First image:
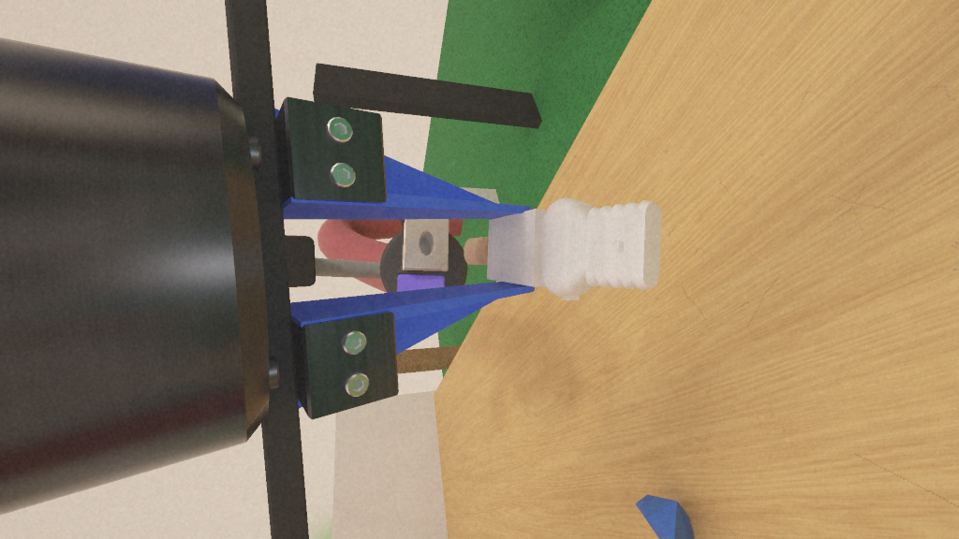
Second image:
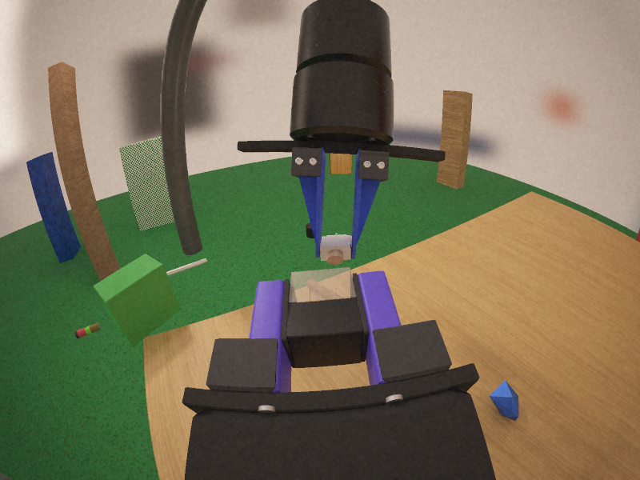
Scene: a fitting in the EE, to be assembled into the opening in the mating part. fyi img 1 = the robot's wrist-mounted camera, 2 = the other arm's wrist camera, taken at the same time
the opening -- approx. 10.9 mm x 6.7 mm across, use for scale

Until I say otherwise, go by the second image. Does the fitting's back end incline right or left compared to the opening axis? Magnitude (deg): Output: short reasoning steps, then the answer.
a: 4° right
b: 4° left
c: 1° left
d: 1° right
Tip at (334, 260)
50 mm back along its center line: (336, 243)
If it were straight, that would be at (329, 220)
The difference has a component of 5.2 px right
At about 1.36 px/mm, that's 5.2 / 1.36 = 3.8 mm
Its back end leans asin(3.8 / 50) = 4° that way, so its tip points left
Answer: a

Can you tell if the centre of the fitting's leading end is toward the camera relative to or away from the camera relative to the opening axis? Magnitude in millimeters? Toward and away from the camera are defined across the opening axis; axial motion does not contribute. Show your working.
Tip at (334, 260), opening at (322, 287)
Gap along the axis ≈ 35.0 mm
Pushed straight in, it lands at (341, 304)
Its miss has a component of 19.5 px away from the camera
Scale that way ≈ 1.63 px/mm
Offset = 19.5 / 1.63 = 12.0 mm
Answer: Away, 12.0 mm

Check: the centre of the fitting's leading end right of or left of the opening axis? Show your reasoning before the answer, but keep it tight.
Tip at (334, 260), opening at (322, 287)
Gap along the axis ≈ 35.0 mm
Pushed straight in, it lands at (341, 304)
Its miss has a component of 16.8 px right
Scale that way ≈ 2.27 px/mm
Offset = 16.8 / 2.27 = 7.4 mm
Answer: Right

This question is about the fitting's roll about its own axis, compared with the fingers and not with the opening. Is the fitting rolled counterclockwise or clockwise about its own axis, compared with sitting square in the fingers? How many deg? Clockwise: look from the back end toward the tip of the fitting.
Clockwise, 6°

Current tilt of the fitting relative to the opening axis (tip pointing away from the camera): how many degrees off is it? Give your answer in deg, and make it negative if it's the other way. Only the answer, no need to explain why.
-21
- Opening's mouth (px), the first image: (427, 243)
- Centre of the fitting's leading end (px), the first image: (469, 251)
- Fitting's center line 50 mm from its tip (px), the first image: (579, 247)
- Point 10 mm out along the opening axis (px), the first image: (429, 239)
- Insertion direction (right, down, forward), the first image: [-0.26, 0.08, 0.96]
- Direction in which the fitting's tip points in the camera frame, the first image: [-0.59, -0.02, 0.81]
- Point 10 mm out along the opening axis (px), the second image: (321, 272)
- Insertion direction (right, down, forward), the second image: [0.04, 0.49, -0.87]
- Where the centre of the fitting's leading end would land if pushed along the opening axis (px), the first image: (452, 261)

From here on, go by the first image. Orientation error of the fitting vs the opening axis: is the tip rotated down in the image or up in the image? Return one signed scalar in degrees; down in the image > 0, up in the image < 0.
-5

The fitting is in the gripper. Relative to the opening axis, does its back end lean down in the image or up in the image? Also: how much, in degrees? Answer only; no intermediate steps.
Down, 5°
